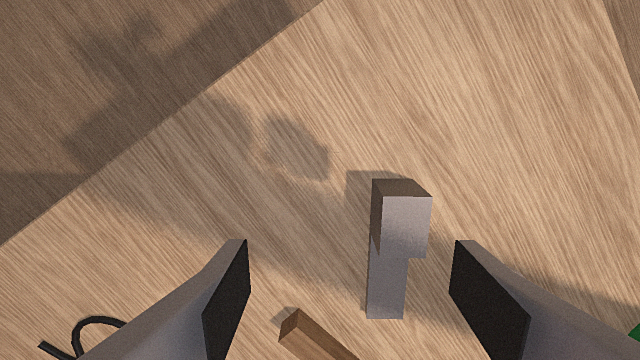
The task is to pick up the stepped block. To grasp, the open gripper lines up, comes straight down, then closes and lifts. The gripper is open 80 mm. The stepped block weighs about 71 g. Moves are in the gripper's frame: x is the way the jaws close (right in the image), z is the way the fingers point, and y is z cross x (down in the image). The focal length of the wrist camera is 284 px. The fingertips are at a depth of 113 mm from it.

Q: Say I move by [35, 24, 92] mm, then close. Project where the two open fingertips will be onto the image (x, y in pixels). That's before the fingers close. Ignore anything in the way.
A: [331, 224] and [441, 225]

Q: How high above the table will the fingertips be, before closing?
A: 19 mm

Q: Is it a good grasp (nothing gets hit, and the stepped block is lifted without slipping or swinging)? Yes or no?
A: Yes
